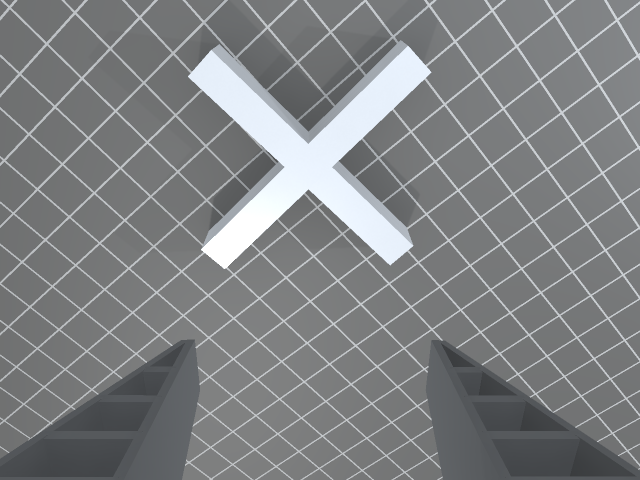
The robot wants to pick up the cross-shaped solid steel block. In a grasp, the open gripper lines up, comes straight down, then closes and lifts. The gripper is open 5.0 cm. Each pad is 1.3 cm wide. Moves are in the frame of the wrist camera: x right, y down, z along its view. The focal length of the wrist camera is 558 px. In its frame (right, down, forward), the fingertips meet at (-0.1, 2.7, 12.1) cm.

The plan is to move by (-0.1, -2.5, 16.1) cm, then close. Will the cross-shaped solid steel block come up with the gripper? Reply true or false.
false
